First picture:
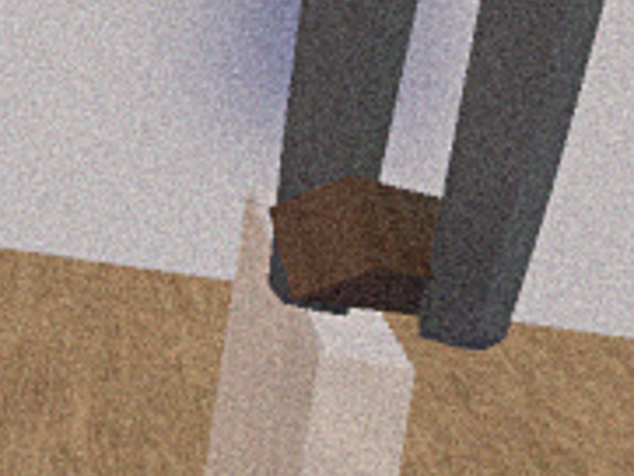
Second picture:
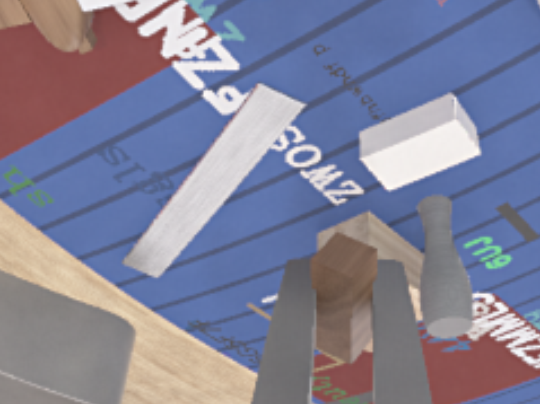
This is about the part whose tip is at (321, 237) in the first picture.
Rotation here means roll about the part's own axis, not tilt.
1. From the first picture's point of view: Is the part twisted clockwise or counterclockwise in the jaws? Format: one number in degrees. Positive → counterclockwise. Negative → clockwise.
31

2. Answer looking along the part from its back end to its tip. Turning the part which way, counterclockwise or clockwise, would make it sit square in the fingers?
counterclockwise

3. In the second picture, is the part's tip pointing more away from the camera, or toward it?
away

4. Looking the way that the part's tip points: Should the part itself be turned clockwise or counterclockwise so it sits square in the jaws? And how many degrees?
counterclockwise, 31°
